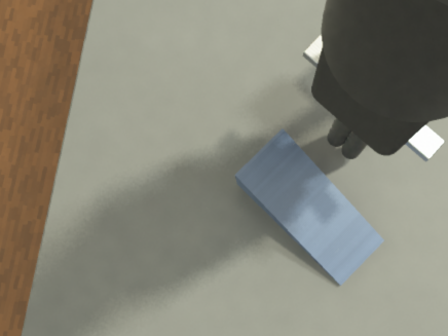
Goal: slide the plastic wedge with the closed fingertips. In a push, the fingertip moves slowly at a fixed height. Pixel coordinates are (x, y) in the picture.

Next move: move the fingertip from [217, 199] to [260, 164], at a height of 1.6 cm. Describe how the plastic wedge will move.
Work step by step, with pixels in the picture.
In the picture, it goes mostly right.
The center of mass is at [296, 195].
The push's line passes above the center of mass.
Pushing right, above the center of mass, turns it clockwise.
Answer: It slides, and turns clockwise by about 20° (seen from above).
